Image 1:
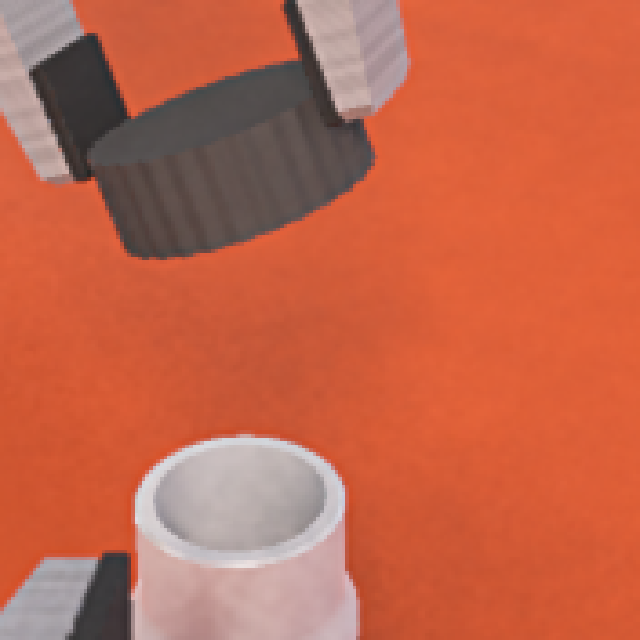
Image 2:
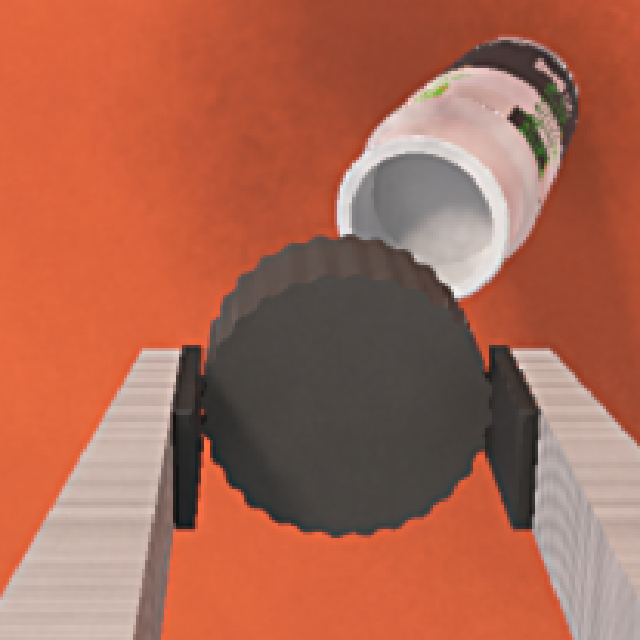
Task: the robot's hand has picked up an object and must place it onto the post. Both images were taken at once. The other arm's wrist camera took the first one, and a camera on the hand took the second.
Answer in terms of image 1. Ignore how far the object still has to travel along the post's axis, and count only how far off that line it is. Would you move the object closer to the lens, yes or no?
Yes

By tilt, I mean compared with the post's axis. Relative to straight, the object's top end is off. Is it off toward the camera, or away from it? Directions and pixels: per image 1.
away

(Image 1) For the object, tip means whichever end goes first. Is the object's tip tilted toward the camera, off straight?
Yes.

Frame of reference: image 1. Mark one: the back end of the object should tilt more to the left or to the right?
right

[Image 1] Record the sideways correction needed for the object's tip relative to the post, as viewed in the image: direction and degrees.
Left, 19°

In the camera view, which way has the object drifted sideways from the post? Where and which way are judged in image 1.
To the right
